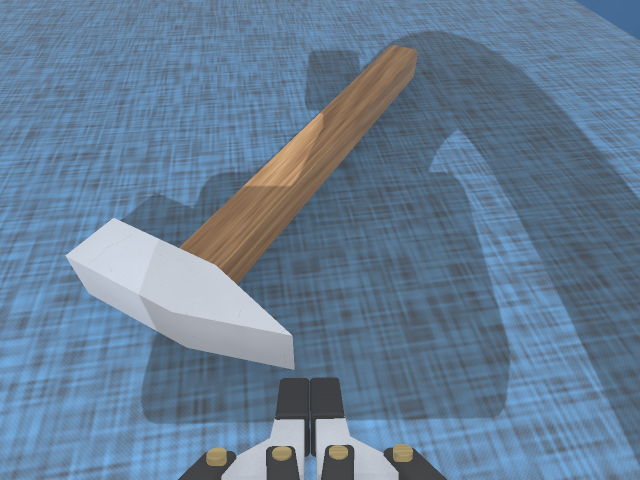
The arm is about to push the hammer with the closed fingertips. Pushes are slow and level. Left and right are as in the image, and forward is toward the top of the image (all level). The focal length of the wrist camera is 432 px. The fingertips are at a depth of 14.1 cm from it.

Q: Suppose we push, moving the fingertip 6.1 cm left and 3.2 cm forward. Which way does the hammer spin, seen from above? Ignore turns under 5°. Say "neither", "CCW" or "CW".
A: neither

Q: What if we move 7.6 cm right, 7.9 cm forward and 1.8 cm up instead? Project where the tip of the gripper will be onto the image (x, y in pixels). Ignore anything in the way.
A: (492, 197)
